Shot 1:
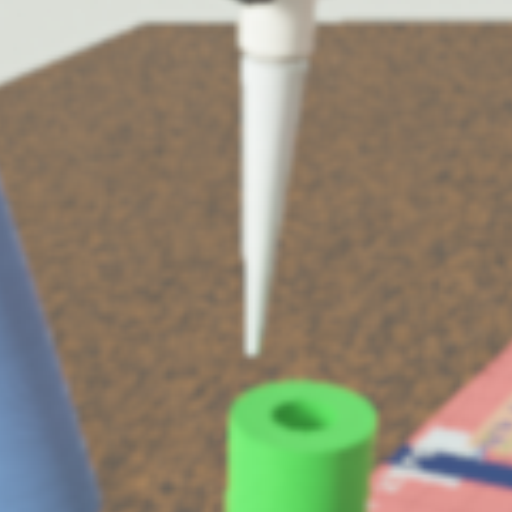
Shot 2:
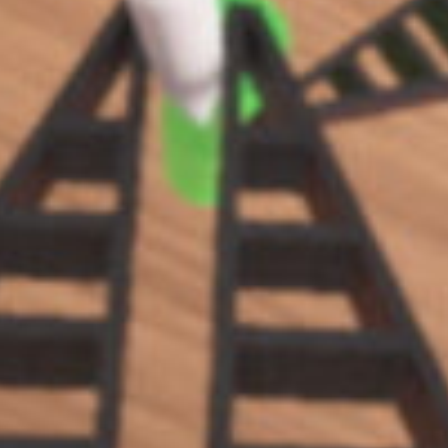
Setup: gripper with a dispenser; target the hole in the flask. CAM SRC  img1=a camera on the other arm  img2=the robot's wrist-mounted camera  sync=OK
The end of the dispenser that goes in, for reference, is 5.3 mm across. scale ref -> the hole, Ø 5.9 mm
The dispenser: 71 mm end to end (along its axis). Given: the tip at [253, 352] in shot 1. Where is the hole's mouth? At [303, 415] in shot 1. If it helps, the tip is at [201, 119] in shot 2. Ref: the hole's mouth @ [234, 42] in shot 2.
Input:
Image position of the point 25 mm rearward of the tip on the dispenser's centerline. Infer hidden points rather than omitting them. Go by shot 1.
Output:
[274, 81]
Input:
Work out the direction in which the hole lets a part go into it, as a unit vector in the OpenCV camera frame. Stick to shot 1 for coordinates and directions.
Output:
[-0.07, 0.89, 0.46]
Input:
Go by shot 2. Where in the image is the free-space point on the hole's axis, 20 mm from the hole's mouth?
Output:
[242, 5]
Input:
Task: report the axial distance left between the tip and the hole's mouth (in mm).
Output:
1.8 mm
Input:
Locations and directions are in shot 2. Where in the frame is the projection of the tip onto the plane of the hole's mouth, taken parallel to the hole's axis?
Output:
[201, 121]
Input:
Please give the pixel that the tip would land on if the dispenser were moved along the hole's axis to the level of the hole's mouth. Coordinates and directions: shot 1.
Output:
[252, 369]
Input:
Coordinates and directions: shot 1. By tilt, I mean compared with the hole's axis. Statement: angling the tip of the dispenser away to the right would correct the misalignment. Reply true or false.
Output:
true
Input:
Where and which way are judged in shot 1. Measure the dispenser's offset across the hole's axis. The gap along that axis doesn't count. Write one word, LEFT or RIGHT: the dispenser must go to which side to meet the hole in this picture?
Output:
RIGHT
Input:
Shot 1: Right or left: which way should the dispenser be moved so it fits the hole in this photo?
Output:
right
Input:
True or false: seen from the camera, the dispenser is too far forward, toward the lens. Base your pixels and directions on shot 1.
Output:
False
